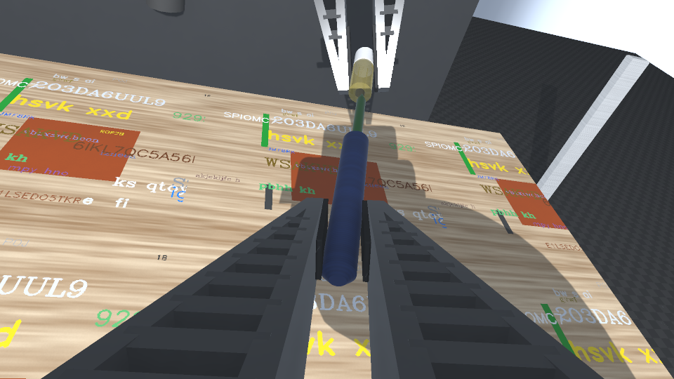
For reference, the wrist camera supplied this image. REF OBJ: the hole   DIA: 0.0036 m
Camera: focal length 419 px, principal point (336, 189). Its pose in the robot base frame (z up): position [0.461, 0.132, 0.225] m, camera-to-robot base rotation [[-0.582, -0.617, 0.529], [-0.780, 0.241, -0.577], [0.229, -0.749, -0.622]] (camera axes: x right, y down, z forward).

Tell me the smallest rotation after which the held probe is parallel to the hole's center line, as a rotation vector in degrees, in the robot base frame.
[0, 0, 0]
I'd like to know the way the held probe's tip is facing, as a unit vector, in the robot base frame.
[0.74, -0.67, 0.05]
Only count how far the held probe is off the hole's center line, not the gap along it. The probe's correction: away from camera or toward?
Away from the camera.
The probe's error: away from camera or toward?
Toward the camera.
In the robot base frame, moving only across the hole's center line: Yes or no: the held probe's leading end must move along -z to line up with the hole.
Yes
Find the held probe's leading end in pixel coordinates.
(362, 94)
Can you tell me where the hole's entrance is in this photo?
(359, 93)
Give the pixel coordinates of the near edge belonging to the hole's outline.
(360, 88)
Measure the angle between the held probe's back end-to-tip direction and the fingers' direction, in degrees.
23
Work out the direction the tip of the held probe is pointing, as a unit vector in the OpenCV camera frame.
[0.11, -0.65, 0.75]
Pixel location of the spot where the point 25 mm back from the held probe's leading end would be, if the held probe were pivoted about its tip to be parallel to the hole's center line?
(356, 134)
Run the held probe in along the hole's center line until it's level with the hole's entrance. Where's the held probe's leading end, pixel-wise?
(362, 91)
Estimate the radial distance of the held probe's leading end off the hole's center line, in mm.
1
